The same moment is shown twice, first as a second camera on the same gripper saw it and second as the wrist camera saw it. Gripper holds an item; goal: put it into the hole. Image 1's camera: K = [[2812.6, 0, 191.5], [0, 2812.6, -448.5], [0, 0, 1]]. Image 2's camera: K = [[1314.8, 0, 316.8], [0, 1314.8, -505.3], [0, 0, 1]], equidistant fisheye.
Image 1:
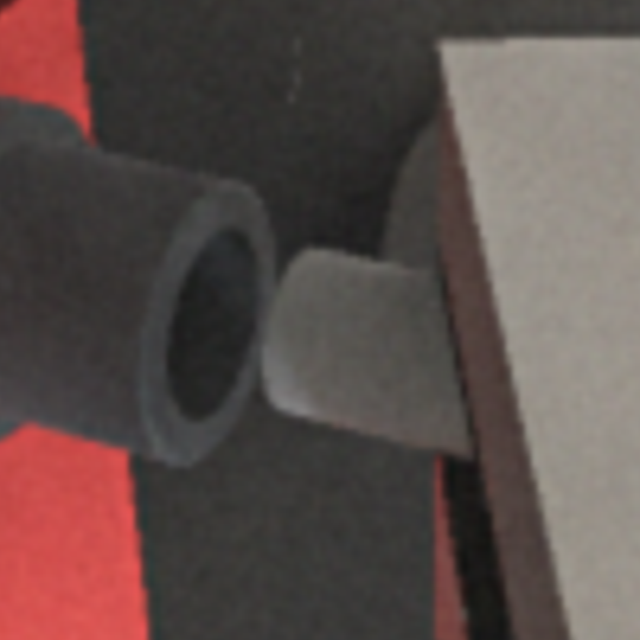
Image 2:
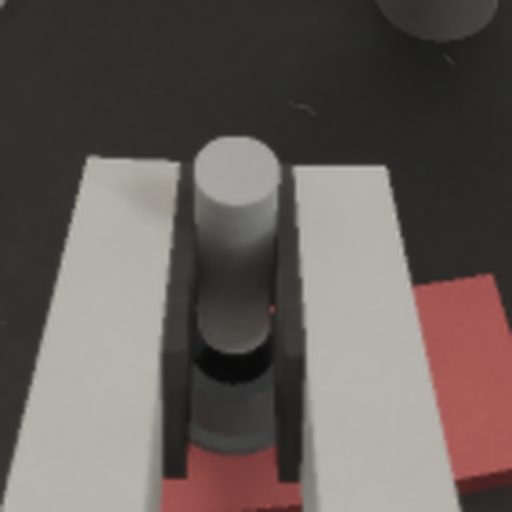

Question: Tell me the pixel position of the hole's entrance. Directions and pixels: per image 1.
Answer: (214, 323)

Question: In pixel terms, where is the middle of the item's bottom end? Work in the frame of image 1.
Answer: (300, 328)

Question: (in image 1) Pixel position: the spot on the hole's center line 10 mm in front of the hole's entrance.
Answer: (378, 364)

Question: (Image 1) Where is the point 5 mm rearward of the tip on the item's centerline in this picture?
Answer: (382, 349)

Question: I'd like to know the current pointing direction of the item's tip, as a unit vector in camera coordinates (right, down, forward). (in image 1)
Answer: [-0.87, -0.09, 0.48]

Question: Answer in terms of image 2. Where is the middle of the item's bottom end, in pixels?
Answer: (234, 323)

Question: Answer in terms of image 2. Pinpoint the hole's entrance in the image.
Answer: (233, 348)

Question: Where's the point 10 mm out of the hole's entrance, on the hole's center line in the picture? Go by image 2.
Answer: (233, 316)

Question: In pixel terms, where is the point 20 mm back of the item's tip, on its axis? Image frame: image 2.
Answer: (235, 251)

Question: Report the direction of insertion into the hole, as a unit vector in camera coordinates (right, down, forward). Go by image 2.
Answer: [-0.05, 0.88, 0.47]

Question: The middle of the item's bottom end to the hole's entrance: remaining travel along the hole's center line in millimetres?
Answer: 4 mm

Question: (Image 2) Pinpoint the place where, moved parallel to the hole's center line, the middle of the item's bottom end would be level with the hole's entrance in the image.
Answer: (233, 337)

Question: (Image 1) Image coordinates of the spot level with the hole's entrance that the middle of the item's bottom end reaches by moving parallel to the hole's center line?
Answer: (229, 311)

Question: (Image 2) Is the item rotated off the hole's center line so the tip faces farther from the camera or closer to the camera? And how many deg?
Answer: 0.0°

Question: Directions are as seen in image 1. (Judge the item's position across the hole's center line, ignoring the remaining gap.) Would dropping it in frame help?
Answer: Yes

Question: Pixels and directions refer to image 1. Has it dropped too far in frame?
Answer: No
